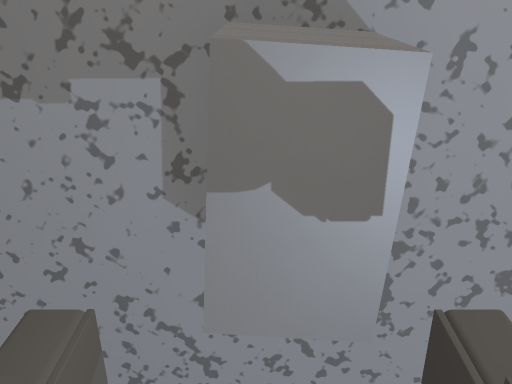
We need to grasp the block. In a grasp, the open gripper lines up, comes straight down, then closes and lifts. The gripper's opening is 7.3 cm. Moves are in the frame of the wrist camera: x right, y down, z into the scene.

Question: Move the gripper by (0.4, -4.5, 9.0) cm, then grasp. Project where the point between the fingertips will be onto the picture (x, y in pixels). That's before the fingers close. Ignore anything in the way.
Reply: (270, 168)

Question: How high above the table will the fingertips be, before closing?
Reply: 2.8 cm

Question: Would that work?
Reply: No.

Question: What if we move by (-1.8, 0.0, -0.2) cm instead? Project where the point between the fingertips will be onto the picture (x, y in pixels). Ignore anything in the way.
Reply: (180, 349)

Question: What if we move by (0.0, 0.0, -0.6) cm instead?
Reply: (263, 355)
